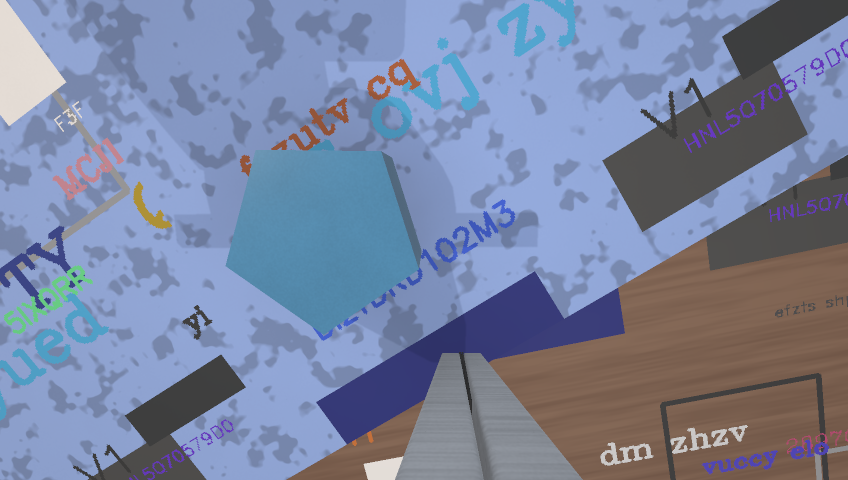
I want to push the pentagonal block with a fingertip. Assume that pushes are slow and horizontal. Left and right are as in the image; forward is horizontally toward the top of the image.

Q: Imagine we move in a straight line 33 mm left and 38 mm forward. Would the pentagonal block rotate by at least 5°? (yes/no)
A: no
